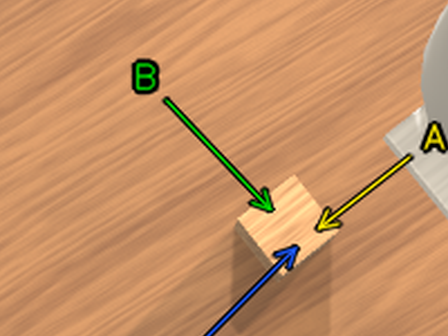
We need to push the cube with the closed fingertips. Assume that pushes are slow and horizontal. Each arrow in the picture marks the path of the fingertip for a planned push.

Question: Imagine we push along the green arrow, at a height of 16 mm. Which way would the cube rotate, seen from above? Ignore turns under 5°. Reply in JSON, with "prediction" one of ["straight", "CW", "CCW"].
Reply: {"prediction": "straight"}
